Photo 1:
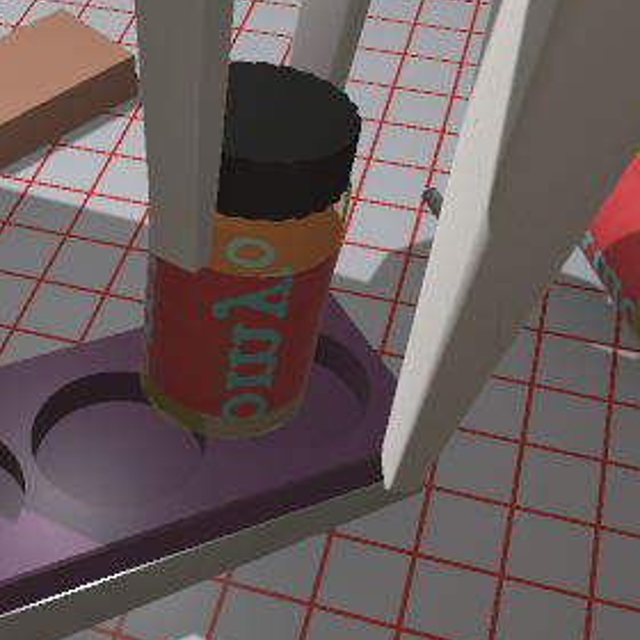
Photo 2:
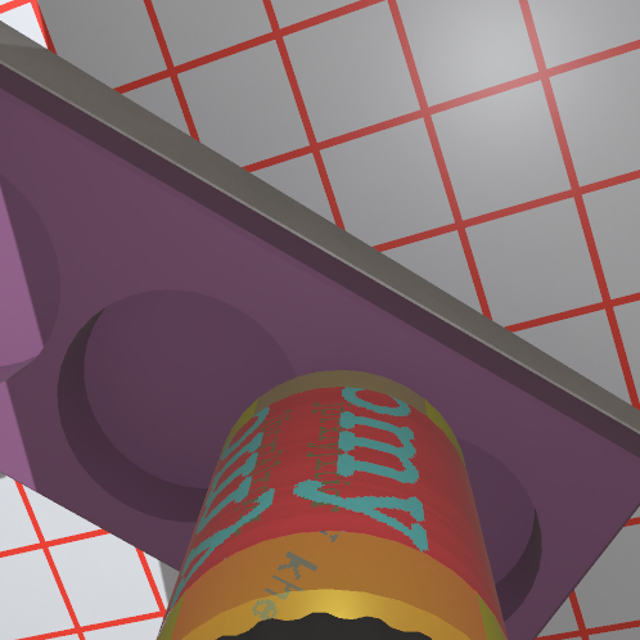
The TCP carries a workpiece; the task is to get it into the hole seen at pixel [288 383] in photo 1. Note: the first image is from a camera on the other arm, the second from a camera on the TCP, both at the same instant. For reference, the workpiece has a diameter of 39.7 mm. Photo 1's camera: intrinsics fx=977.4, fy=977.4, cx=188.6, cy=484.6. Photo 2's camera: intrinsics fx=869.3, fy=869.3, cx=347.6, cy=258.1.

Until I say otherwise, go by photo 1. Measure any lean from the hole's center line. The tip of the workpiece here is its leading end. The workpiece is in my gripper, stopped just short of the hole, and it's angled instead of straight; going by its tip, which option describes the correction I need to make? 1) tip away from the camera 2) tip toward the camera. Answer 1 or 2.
1

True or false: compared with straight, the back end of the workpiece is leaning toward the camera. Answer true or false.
false

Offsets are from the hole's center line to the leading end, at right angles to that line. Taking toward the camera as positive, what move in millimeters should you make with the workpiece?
-5 mm

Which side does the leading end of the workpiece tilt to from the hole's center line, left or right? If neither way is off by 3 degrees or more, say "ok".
ok

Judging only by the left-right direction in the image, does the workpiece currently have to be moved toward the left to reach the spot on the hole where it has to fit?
No

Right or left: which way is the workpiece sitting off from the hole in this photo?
left

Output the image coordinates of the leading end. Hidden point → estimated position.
(221, 384)

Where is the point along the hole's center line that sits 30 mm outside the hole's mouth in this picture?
(306, 291)

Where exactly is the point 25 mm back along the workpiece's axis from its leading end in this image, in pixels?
(234, 302)

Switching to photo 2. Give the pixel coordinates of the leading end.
(342, 481)

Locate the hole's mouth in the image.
(415, 543)

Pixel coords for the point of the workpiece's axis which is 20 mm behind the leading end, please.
(338, 552)

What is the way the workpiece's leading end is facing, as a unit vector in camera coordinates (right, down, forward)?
[0.02, -0.24, 0.97]

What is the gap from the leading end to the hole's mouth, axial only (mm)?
2

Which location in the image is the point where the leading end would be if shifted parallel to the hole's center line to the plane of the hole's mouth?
(343, 475)

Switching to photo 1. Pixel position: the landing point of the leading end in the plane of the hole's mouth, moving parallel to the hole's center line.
(221, 389)
